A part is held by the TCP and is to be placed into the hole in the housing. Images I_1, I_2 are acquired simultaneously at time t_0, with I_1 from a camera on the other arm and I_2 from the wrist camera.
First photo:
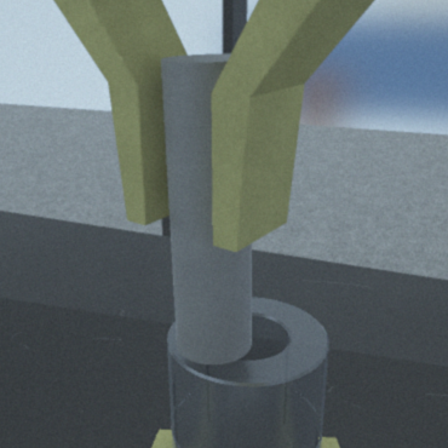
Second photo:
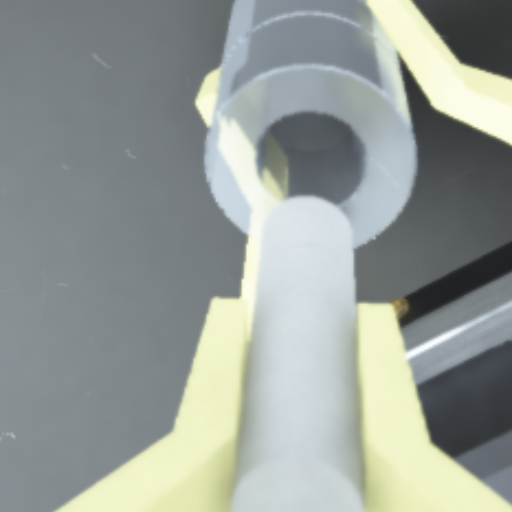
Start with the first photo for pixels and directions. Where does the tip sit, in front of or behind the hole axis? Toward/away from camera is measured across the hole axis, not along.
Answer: in front
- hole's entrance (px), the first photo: (247, 334)
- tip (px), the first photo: (214, 342)
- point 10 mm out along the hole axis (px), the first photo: (247, 285)
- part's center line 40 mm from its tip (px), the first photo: (207, 101)
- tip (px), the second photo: (306, 237)
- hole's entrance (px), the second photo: (310, 163)
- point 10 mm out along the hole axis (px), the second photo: (310, 202)
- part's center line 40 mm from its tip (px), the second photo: (298, 464)
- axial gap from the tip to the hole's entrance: 3.0 mm
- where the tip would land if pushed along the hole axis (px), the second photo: (306, 224)
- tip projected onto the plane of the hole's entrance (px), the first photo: (214, 358)
